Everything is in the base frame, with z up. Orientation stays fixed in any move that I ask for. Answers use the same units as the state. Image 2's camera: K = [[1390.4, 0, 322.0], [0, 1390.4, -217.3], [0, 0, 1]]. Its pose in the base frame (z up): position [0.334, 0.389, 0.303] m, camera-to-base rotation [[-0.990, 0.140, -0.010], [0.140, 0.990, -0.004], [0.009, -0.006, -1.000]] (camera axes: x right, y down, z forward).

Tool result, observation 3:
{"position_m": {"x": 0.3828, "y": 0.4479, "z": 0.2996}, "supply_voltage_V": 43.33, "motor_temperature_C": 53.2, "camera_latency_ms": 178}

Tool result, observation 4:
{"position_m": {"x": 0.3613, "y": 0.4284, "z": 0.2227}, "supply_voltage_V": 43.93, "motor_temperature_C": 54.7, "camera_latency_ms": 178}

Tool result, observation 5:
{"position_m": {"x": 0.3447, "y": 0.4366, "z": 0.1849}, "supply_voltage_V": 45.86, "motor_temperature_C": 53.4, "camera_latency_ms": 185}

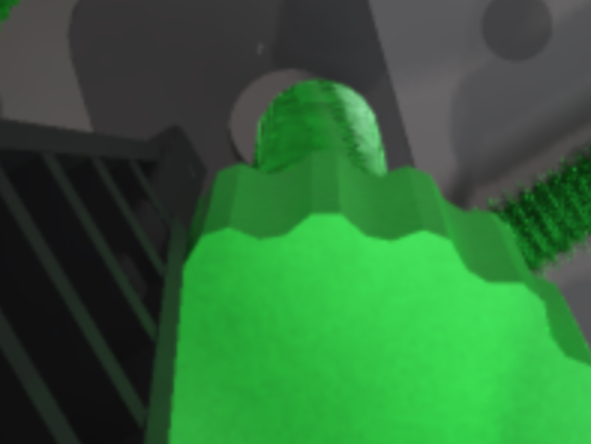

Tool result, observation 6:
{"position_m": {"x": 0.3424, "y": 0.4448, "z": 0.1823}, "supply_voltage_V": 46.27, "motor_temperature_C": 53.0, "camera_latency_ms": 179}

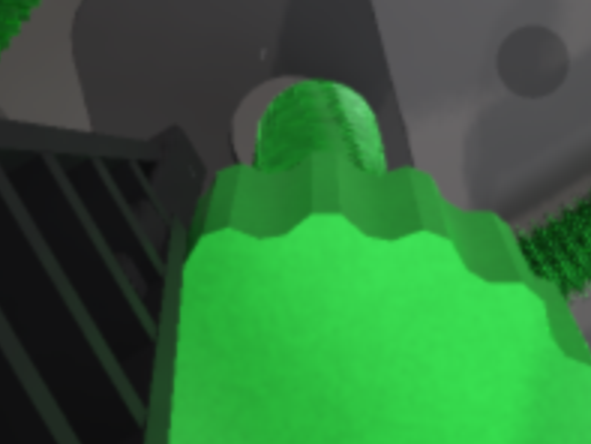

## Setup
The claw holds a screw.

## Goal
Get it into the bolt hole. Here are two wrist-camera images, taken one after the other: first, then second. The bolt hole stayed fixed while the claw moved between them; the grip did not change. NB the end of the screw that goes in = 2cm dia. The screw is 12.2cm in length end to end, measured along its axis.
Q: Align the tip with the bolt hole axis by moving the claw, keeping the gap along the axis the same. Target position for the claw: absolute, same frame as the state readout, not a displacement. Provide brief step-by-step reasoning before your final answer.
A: Now at {"x": 0.3424, "y": 0.4448, "z": 0.1823}
Move by {"x": 0.0044, "y": 0.0010, "z": 0.0000}
x: 0.3424 + 0.0044 = 0.3468
y: 0.4448 + 0.0010 = 0.4458
z: 0.1823 + 0.0000 = 0.1823
Final answer: {"x": 0.3468, "y": 0.4458, "z": 0.1823}

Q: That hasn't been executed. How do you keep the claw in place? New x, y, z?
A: {"x": 0.3424, "y": 0.4448, "z": 0.1823}

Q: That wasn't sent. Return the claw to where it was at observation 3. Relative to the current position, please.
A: {"x": 0.0404, "y": 0.0031, "z": 0.1173}
